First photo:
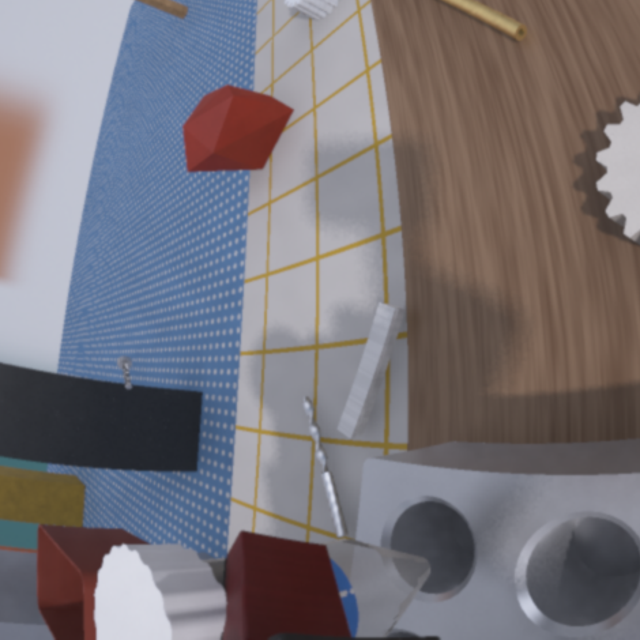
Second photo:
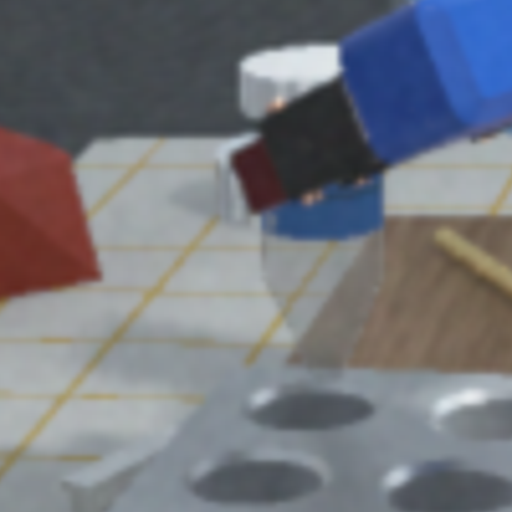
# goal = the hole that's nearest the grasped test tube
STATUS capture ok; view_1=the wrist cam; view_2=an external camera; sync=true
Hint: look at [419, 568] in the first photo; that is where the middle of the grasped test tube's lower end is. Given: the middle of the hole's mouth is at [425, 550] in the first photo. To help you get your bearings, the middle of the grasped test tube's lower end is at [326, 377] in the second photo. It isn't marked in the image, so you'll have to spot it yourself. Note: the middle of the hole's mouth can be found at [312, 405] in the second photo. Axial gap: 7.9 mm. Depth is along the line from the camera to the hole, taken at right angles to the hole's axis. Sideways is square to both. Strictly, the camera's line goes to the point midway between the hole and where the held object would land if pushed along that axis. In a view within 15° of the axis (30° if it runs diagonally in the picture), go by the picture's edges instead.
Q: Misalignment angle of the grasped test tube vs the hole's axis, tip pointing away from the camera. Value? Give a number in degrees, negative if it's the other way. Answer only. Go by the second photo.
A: -2
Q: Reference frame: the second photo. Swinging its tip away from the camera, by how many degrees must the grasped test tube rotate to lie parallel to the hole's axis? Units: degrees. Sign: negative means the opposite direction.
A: 2
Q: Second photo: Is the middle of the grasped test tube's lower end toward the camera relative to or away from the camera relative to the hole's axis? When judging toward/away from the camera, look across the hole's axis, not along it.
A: Toward
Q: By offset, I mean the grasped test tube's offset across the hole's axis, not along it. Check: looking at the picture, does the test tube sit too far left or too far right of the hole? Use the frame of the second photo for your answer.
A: Too far right
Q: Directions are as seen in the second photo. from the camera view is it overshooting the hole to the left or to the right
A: to the right
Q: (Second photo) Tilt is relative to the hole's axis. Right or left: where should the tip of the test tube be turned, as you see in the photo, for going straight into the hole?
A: right
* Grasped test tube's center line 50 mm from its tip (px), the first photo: [252, 619]
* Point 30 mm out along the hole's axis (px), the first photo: [342, 580]
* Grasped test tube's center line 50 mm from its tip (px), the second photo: [320, 167]
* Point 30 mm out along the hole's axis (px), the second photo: [303, 283]
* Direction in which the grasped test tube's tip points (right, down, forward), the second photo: [0.06, 0.96, 0.27]
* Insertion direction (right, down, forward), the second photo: [0.10, 0.95, 0.29]
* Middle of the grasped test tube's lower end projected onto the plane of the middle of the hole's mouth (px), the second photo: [328, 409]
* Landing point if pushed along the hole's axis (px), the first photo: [438, 560]
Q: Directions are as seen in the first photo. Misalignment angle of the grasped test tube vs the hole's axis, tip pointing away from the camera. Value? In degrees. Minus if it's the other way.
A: 3
